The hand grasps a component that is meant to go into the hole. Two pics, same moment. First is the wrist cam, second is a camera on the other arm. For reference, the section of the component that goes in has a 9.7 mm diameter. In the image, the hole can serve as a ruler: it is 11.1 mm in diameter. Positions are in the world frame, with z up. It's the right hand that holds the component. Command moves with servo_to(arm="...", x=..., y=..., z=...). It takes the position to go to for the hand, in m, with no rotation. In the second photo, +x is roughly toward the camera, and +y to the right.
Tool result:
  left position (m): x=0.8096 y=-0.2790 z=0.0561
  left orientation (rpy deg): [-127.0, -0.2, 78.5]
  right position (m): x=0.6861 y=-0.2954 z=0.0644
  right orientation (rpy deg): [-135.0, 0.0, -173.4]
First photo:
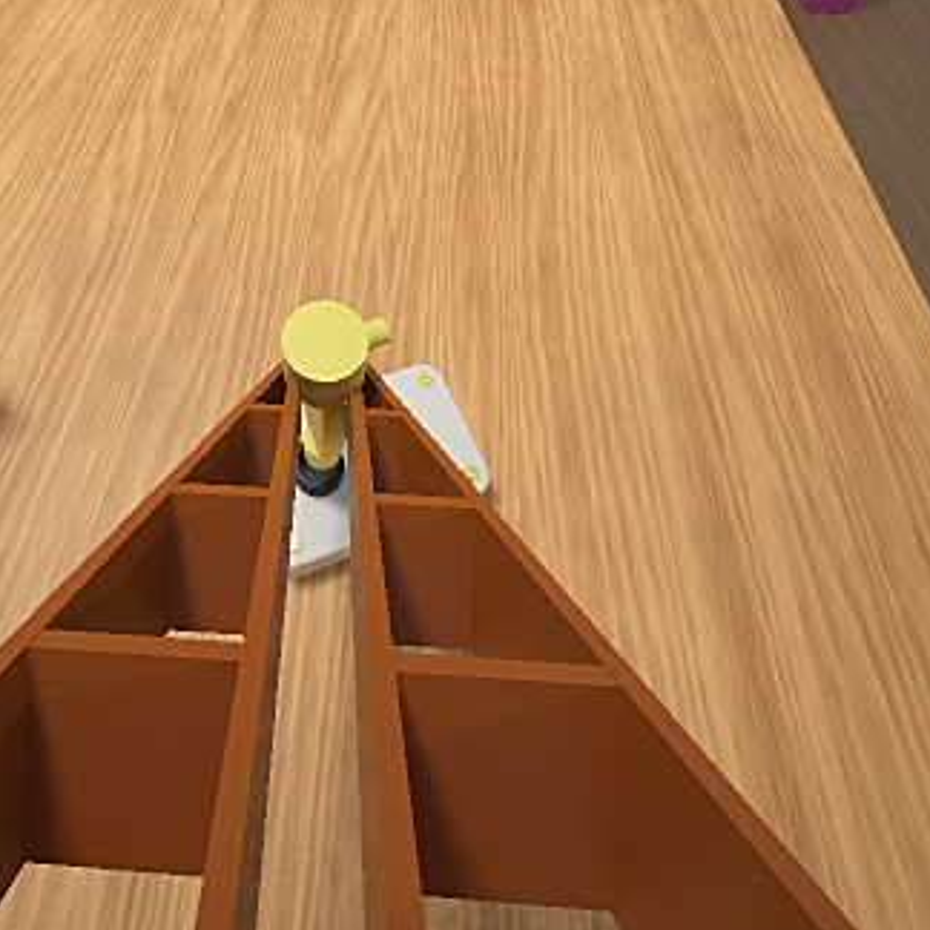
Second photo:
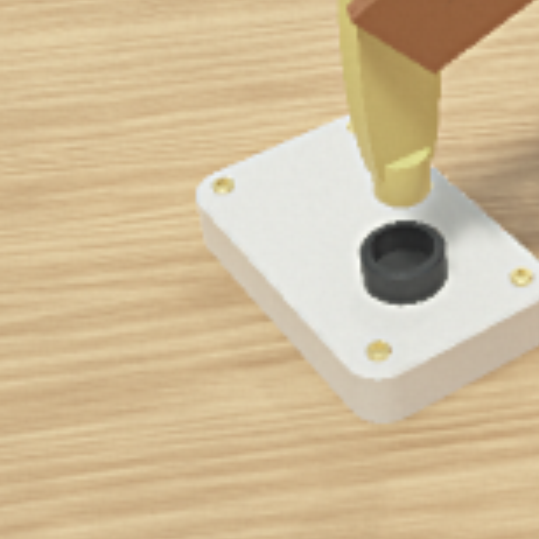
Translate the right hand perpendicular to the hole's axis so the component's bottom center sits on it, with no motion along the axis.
servo_to(arm="right", x=0.6873, y=-0.2963, z=0.0644)
